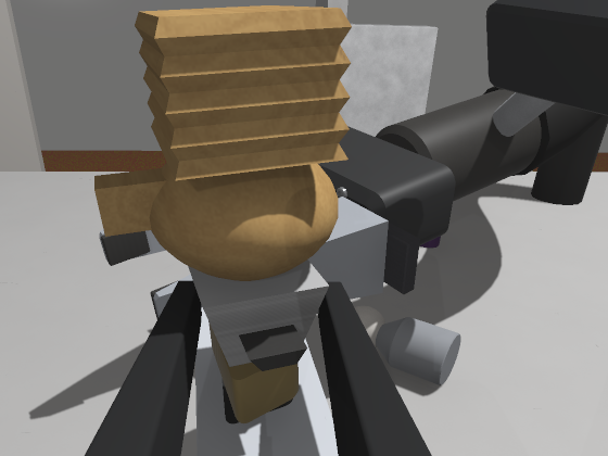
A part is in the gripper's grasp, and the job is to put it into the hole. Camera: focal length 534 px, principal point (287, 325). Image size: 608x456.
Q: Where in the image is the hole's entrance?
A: (255, 378)
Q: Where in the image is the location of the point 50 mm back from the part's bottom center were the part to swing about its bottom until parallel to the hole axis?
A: (255, 183)
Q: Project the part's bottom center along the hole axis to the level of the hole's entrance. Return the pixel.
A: (256, 384)
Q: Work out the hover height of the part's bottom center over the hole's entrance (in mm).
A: 2 mm
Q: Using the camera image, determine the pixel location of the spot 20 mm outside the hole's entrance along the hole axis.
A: (254, 312)
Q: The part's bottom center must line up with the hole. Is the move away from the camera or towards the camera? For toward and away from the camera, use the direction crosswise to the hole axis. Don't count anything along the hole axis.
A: away
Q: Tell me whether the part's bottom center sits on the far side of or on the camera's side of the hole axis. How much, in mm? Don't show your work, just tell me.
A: camera's side, 3 mm
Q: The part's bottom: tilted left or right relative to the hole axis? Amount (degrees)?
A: right, 4 degrees
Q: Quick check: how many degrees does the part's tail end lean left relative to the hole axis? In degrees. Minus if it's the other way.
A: 4
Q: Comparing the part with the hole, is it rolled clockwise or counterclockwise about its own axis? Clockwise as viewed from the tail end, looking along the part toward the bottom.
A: counterclockwise
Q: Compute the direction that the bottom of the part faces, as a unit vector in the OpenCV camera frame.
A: [0.03, 0.85, 0.53]
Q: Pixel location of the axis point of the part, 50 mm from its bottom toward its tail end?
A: (239, 184)
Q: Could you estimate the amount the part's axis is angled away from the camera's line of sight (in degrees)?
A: 53 degrees
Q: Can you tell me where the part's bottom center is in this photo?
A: (256, 377)
